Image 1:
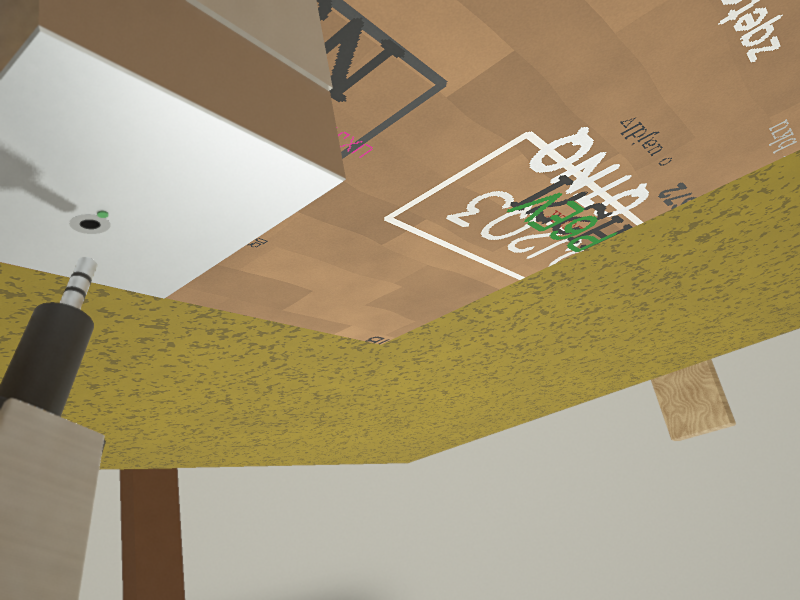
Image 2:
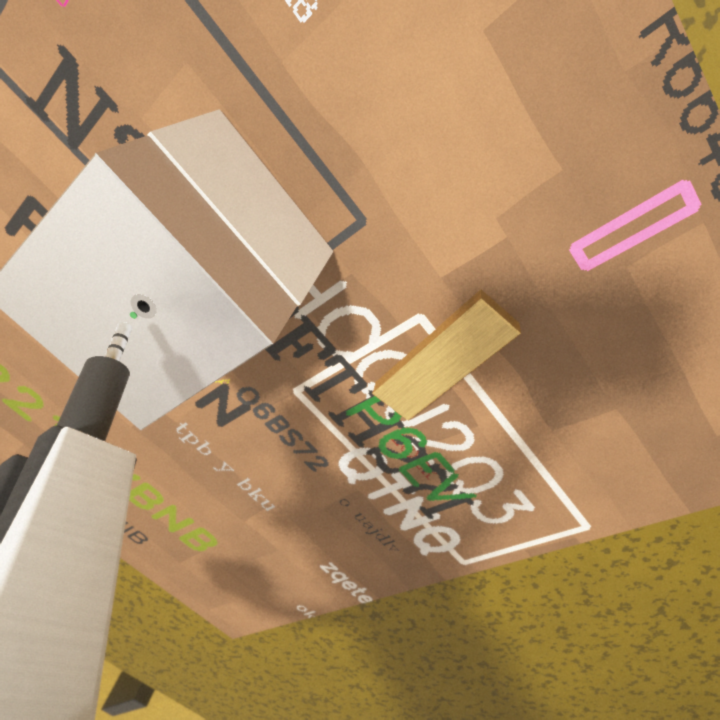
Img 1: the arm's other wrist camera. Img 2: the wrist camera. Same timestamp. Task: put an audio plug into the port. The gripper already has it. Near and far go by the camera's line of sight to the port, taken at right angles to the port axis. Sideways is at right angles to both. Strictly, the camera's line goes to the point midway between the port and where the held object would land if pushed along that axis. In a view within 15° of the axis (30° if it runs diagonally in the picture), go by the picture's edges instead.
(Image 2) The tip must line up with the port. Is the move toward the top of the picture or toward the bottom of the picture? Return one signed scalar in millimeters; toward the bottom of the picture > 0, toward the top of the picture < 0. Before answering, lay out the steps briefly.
Tip at (125, 325), port at (143, 306)
Gap along the axis ≈ 8.6 mm
Pushed straight in, it lands at (144, 309)
Its miss has a component of 2.8 px toward the bottom of the picture
Scale that way ≈ 4.02 px/mm
Offset = 2.8 / 4.02 = 0.7 mm
=> -0.7

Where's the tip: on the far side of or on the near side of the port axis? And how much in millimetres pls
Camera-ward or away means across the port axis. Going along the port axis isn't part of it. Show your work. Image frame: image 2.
Image 2: tip at (125, 325), port at (143, 306)
Image 1: tip at (88, 261), port at (90, 224)
Let g be the gap along the axis, d the offset away from image 2's camera, and s the offset downward in image 2
s ≈ 0.7 mm
In image 2 it looks 6.4 mm out along the axis: 0.69 g + 0.72 d = 6.4
In image 1 it looks 7.0 mm out along the axis: 0.86 g - 0.46 d - 0.25 s = 7.0
Solving: g = 8.7 mm, d = 0.6 mm
=> far side, 0.6 mm

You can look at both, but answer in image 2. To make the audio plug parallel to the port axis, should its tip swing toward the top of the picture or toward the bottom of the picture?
down
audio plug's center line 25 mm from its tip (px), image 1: (42, 372)
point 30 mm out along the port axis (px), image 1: (91, 370)
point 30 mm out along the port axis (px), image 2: (67, 370)
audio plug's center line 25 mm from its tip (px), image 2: (91, 408)
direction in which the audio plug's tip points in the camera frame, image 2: [0.00, -0.78, 0.63]
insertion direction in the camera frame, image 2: [0.19, -0.55, 0.81]
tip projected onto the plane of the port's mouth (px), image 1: (88, 221)

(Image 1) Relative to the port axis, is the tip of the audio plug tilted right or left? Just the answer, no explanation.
right

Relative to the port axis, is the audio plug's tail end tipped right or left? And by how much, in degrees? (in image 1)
left, 16 deg

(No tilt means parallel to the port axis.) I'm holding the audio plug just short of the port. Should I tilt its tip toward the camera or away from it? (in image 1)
Toward the camera.
